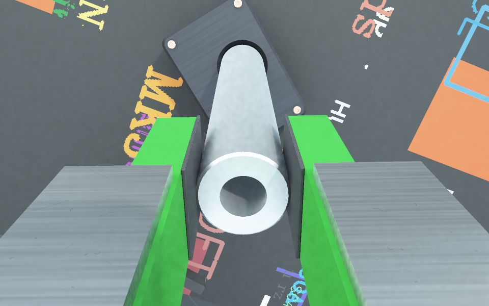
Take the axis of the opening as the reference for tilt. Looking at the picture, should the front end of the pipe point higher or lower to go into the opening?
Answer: lower
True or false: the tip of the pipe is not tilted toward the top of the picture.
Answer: False
